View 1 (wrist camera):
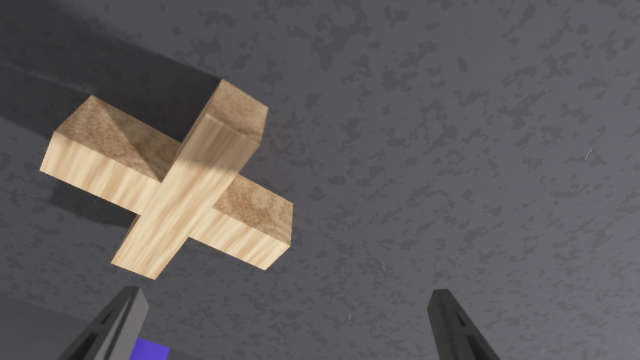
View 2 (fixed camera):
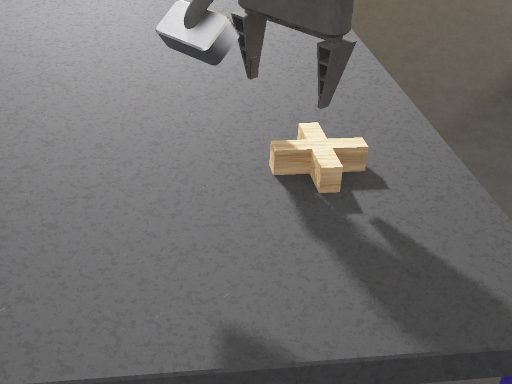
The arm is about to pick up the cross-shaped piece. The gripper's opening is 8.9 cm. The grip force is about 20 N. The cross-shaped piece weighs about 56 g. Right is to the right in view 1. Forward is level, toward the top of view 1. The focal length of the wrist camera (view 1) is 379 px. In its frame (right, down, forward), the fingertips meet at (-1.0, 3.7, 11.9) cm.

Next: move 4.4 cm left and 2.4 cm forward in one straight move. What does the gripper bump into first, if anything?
Nothing

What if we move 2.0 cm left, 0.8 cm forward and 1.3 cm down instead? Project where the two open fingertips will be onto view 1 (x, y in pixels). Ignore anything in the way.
(91, 247) and (364, 250)

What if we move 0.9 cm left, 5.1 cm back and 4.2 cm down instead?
(188, 284) and (372, 285)
